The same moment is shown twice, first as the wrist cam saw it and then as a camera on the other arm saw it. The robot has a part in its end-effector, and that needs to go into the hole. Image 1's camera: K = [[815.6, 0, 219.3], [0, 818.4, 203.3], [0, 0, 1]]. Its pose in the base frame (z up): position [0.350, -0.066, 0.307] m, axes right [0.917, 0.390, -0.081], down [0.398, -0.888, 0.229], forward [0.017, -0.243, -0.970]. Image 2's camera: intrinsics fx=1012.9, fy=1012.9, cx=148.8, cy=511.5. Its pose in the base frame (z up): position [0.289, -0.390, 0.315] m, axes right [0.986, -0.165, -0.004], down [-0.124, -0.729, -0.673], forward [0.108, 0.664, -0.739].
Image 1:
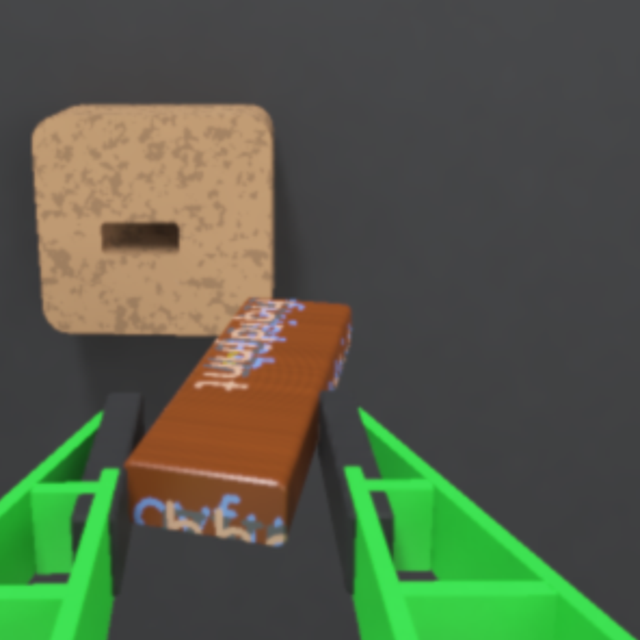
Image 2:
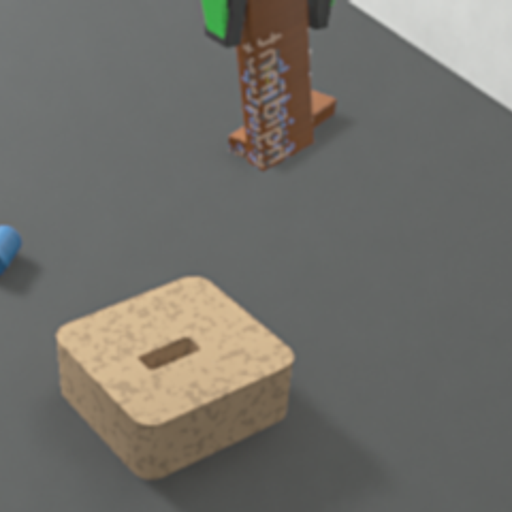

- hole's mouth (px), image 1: [140, 238]
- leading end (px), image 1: [297, 321]
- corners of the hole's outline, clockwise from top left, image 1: [100, 221], [179, 222], [179, 255], [102, 254]
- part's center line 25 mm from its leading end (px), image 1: [268, 376]
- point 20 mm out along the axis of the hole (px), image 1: [125, 261]
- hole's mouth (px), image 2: [169, 353]
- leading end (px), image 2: [281, 152]
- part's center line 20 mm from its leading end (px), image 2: [276, 90]
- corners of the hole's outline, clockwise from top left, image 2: [135, 357], [187, 335], [202, 349], [150, 371]
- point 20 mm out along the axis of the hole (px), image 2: [170, 302]
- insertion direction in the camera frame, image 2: [0.00, 0.67, 0.74]
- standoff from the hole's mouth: 57.9 mm
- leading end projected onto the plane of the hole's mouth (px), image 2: [265, 311]
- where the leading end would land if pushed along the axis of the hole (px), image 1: [295, 237]
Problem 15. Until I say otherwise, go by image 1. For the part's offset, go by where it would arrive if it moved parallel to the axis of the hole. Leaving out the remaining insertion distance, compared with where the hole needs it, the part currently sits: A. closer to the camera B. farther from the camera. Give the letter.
A
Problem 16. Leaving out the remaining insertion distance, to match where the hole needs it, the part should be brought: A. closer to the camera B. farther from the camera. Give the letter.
B
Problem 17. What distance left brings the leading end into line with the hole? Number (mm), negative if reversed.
+37.9
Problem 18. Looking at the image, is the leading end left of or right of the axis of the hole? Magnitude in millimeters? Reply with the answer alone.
37.9 mm right
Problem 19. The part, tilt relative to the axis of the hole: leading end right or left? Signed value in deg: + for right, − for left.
+10.7
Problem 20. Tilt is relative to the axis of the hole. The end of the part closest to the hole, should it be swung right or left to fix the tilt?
It should be swung left.
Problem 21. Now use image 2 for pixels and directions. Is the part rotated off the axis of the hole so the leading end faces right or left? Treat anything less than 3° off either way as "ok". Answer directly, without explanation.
right
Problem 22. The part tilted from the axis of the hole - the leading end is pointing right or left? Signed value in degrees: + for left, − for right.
-9.1
